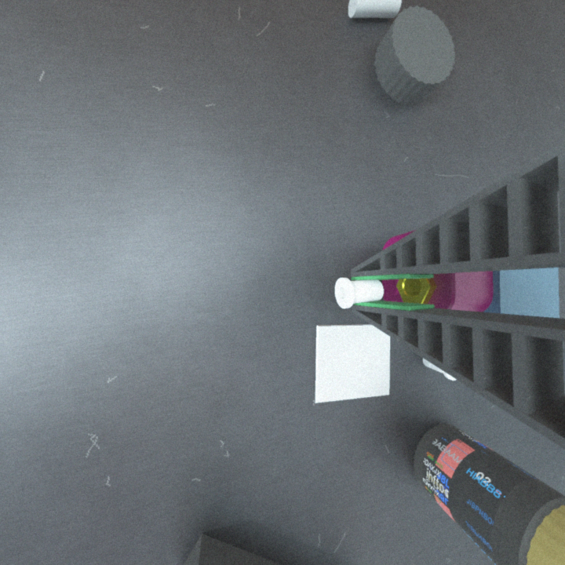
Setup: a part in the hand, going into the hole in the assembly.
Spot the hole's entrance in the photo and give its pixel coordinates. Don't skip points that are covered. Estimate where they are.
(411, 286)

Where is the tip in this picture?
(375, 289)

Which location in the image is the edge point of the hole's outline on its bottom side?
(411, 296)

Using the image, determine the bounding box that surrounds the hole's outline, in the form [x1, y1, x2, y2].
[403, 275, 420, 296]

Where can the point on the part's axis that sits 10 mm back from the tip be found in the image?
(358, 291)

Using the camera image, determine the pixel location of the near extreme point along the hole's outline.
(420, 285)

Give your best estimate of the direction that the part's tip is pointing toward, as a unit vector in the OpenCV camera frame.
[0.97, -0.08, 0.23]

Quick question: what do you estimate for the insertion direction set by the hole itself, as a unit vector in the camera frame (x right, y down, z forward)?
[0.97, -0.01, 0.23]

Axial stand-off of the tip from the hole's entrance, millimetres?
22 mm

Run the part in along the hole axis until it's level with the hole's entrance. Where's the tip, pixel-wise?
(412, 289)

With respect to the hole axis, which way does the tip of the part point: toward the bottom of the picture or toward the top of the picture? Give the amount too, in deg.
4 degrees up

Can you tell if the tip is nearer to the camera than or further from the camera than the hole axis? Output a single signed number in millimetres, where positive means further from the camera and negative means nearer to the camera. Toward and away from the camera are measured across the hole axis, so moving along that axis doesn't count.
-1

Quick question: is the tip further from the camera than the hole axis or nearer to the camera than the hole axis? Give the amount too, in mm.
1 mm nearer
